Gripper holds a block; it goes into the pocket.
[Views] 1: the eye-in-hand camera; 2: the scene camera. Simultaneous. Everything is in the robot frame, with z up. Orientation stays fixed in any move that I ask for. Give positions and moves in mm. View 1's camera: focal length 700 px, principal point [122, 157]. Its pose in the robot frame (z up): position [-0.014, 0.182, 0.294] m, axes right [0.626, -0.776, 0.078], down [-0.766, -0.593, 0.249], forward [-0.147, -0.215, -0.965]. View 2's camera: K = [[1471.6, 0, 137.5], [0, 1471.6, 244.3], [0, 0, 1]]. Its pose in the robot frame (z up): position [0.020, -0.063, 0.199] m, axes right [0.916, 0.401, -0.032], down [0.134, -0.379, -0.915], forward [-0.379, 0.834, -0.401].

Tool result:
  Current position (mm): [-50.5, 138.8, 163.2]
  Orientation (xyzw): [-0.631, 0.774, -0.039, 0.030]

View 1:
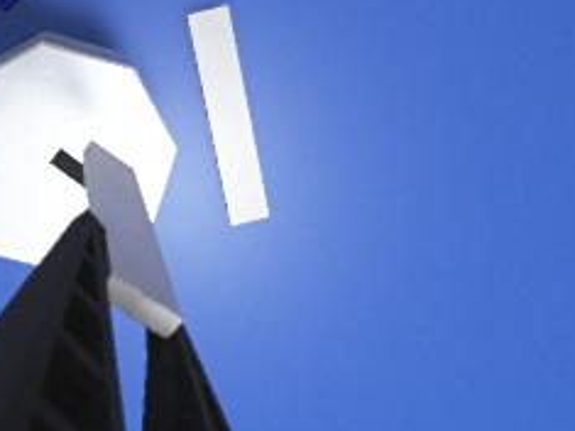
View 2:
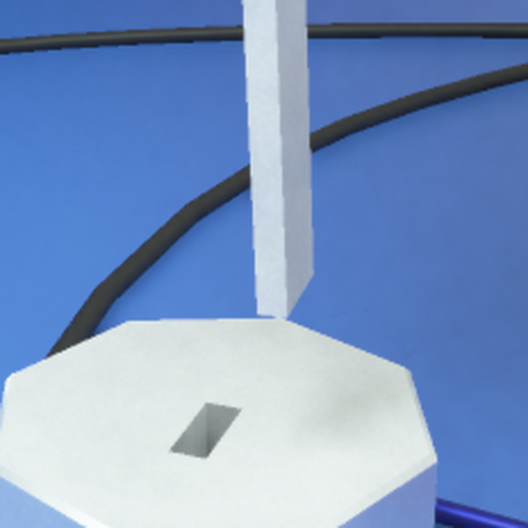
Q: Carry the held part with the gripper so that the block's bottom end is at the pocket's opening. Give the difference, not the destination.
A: [-14.4, 0.5, -28.4]
